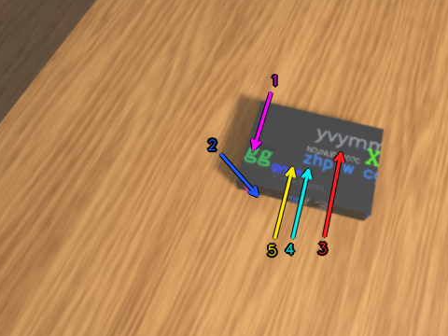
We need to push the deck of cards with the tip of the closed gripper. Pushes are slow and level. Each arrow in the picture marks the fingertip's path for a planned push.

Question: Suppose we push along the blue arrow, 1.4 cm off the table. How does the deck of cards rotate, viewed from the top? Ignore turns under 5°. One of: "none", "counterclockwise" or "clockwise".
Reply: counterclockwise
